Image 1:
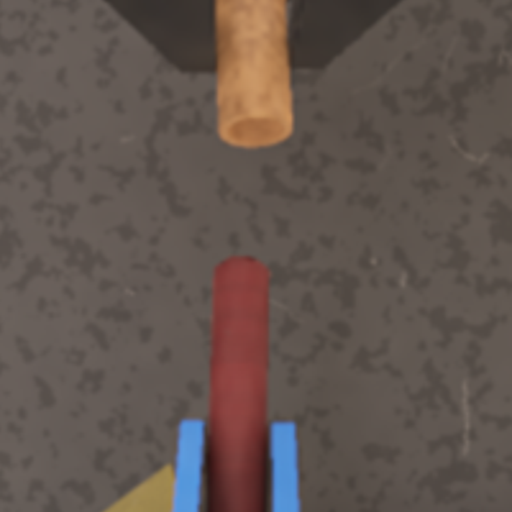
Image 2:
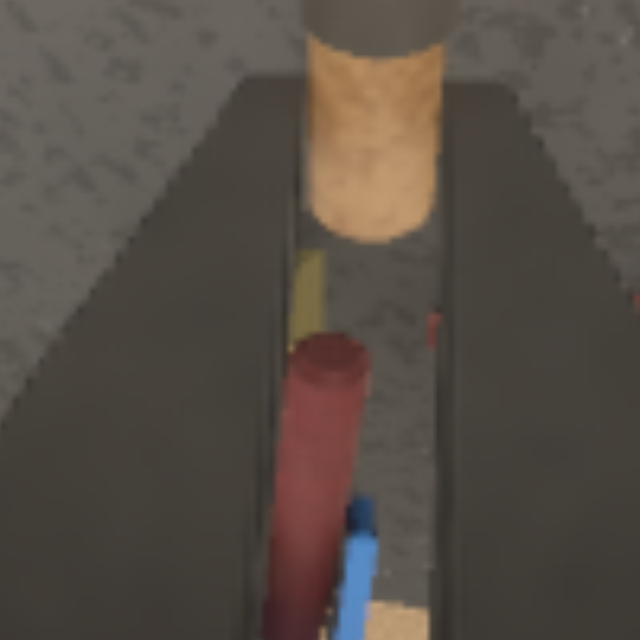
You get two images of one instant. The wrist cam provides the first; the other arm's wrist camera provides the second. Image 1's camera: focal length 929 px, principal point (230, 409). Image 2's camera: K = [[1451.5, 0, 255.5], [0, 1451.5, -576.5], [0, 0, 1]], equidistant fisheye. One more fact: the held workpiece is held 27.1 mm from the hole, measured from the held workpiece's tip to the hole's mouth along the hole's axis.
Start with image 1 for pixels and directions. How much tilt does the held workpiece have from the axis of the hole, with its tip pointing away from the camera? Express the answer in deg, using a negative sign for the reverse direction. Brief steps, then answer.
If it were straight, the held workpiece would be seen about 72° from end-on
It's seen about 65° from end-on
Its back end leans 72 - 65 = 7° nearer to the camera, so its tip points further from the camera
=> +7

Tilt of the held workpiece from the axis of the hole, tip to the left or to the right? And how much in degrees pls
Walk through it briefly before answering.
Tip at (241, 263)
30 mm back along its center line: (237, 421)
If it were straight, that would be at (248, 425)
The difference has a component of 10.1 px to the left
At about 5.66 px/mm, that's 10.1 / 5.66 = 1.8 mm
Its back end leans asin(1.8 / 30) = 3° that way, so its tip points to the right
=> Right, 3°
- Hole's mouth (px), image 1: (255, 130)
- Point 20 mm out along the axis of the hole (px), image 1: (260, 230)
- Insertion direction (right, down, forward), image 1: [-0.04, -0.99, 0.16]
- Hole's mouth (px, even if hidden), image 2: (371, 196)
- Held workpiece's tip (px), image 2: (331, 351)
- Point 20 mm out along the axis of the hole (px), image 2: (365, 303)
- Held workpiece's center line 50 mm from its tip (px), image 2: (298, 570)
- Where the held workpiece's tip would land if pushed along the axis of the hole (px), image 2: (335, 210)
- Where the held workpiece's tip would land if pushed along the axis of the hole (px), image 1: (235, 125)

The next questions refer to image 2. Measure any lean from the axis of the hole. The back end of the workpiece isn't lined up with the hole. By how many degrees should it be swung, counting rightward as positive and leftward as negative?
+4°

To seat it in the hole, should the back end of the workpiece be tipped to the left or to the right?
right
